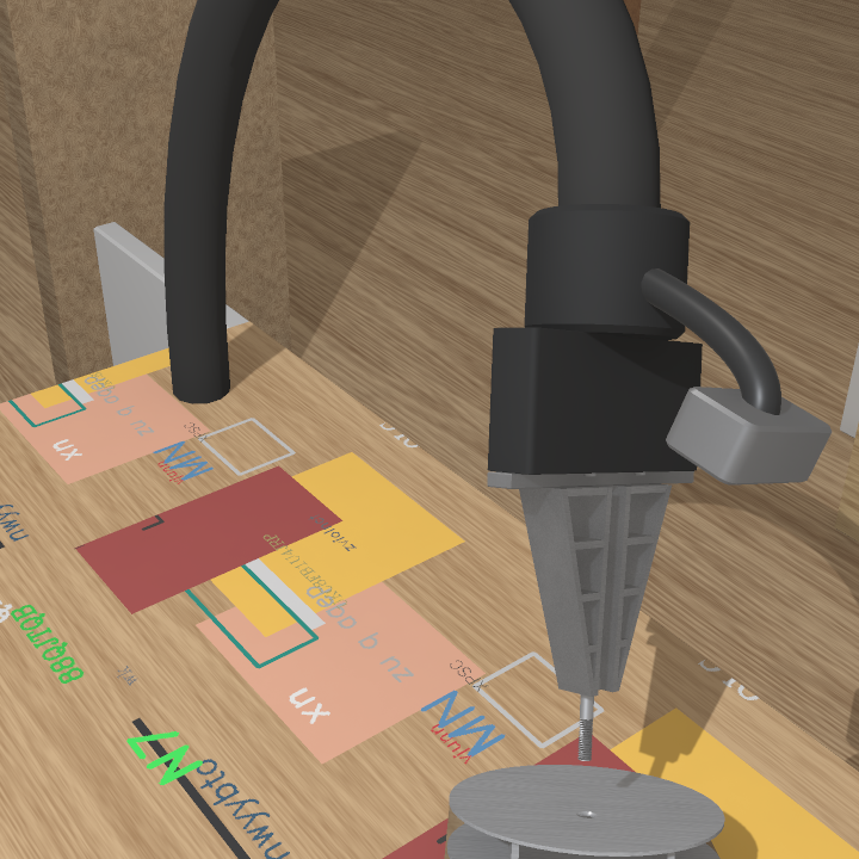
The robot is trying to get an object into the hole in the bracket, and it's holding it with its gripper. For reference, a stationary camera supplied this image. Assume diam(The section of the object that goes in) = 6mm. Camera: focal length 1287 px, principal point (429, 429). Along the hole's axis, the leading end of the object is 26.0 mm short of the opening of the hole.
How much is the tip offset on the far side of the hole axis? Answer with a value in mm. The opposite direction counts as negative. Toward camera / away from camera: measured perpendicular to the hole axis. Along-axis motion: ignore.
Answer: -7
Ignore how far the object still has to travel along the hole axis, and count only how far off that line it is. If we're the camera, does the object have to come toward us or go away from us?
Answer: away from us
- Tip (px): (584, 759)
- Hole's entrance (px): (586, 814)
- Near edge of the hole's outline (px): (586, 817)
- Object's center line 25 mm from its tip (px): (587, 701)
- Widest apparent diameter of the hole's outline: 17 px
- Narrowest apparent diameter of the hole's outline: 5 px
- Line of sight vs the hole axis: 72.2°
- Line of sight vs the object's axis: 74.5°
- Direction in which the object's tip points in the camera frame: [-0.04, 1.00, 0.03]
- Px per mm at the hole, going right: 2.3
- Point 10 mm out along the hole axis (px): (587, 791)
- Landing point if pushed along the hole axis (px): (582, 819)
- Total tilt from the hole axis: 0.0°
